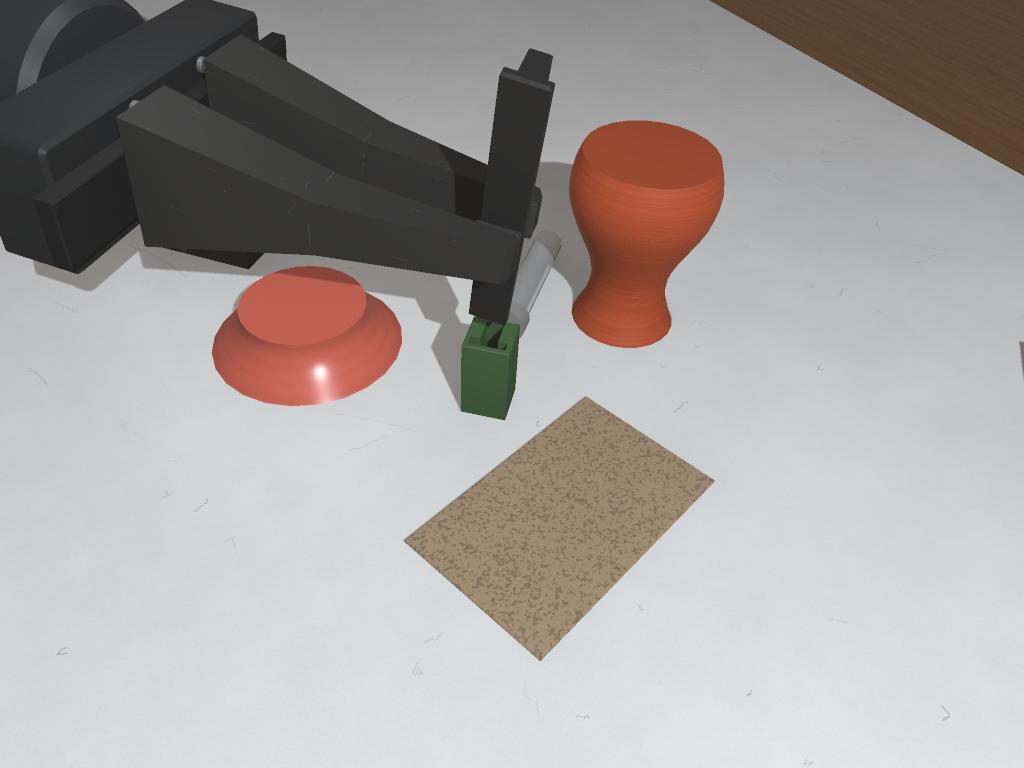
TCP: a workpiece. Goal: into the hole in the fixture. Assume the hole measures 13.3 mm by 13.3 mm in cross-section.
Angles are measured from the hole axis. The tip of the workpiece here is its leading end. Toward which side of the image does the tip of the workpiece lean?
Left
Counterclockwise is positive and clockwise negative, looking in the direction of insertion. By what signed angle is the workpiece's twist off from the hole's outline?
-4°
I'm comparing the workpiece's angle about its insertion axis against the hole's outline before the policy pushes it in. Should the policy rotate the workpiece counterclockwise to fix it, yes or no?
Yes.
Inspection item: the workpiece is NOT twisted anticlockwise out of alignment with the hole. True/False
True
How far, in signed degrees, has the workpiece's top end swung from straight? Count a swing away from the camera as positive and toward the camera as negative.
-14°
